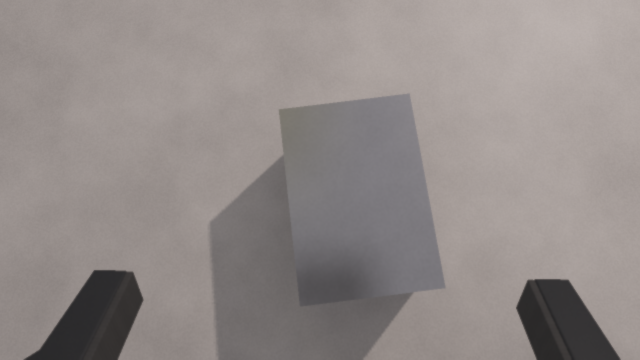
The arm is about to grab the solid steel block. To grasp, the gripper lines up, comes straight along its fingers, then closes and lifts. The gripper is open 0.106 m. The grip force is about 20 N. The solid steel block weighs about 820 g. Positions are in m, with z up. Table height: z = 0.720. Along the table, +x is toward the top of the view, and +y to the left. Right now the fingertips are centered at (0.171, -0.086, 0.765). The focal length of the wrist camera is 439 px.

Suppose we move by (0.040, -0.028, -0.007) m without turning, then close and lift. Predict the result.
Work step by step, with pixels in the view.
Open fingertips: (247, 156) and (586, 161)
Their height above the table: 0.038 m
Way in: clear.
The fingers overlap it by 0.012 m from their tips.
Width at the pads: 0.042 m
Once gripped, the pads press on it head-on.
Weight: about 820 g
Center of mass: (353, 206)
The pads can hold that.
Answer: It's held firmly, and lifts cleanly.

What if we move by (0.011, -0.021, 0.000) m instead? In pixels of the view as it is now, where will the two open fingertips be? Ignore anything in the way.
(217, 244) and (593, 251)

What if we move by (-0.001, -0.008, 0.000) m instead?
(167, 290) and (550, 298)

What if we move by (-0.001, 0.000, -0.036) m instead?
(180, 289) and (478, 295)

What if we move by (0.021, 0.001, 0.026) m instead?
(97, 190) and (555, 198)

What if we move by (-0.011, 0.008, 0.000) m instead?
(107, 324) and (496, 333)

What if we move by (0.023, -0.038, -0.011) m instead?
(280, 210) and (621, 216)
